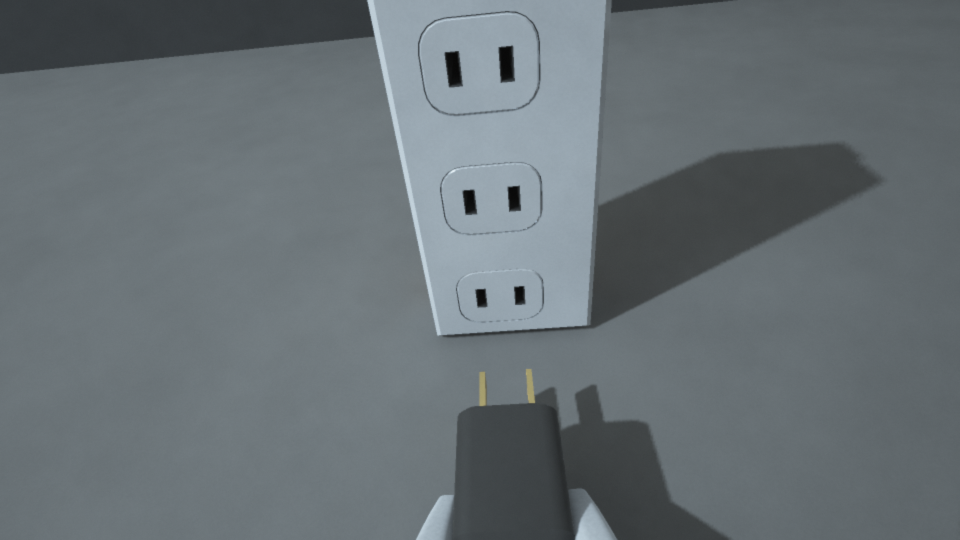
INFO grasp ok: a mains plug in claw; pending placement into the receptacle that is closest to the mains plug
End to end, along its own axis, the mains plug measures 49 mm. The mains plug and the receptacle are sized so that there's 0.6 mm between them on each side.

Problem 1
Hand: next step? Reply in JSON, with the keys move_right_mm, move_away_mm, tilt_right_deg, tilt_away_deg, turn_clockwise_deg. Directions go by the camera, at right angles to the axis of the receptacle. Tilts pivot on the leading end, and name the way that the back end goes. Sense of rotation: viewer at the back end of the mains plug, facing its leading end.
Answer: {"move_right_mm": -0.4, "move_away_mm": 0.4, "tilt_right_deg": 0, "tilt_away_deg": 0, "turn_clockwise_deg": 0}
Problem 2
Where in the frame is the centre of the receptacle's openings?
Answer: [500, 297]
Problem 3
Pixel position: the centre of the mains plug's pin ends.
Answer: [506, 376]
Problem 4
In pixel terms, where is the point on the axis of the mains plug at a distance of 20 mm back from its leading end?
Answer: [509, 441]
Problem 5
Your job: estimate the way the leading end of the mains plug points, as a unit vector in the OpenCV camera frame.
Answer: [0.00, -0.63, 0.78]
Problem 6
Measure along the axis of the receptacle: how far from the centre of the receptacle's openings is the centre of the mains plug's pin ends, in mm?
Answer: 34 mm
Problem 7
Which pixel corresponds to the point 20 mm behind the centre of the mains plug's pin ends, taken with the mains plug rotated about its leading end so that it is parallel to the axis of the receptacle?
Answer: [509, 441]
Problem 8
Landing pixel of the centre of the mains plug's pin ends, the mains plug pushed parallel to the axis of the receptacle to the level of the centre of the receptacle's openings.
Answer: [501, 296]
